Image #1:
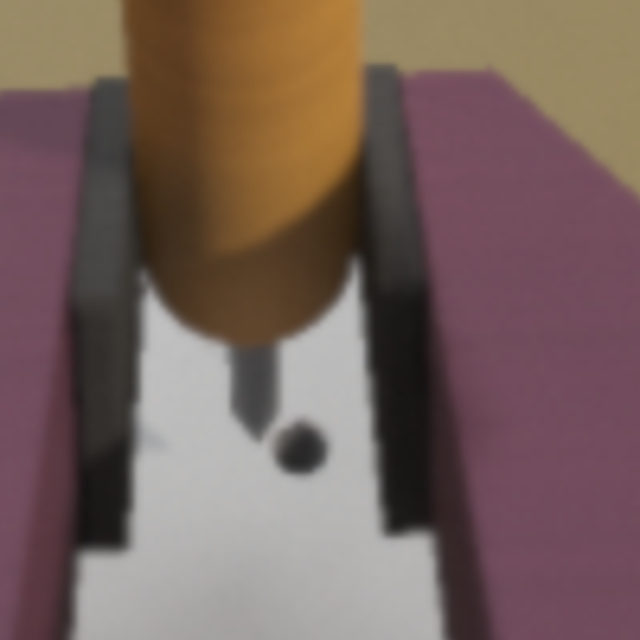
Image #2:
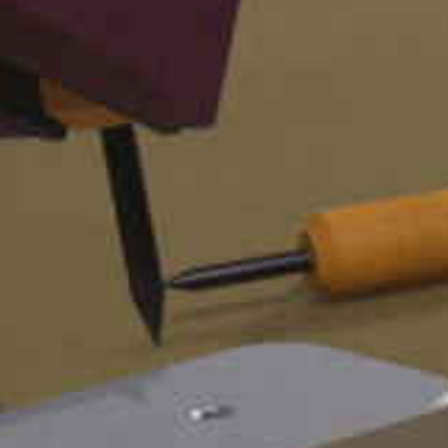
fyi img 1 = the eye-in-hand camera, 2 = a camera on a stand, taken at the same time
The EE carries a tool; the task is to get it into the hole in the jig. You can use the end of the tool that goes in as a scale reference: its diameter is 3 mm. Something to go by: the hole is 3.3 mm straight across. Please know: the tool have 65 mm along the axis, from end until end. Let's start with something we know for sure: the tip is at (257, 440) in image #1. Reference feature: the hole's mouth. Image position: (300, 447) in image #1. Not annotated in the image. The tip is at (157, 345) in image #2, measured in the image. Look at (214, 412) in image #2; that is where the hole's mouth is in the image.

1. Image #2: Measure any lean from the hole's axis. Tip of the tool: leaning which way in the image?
Right
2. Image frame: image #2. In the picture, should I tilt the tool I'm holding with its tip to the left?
Yes
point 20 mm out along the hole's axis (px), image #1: (329, 277)
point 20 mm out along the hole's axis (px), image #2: (189, 190)
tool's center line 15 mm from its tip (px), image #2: (126, 176)
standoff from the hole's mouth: 6.6 mm
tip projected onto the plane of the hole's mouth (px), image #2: (166, 417)
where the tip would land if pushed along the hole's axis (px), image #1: (249, 492)
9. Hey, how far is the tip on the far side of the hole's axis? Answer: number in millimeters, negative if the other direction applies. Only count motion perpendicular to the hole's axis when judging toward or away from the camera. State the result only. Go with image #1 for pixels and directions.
-3.4
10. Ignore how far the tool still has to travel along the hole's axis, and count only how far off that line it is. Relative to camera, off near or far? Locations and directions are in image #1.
Near
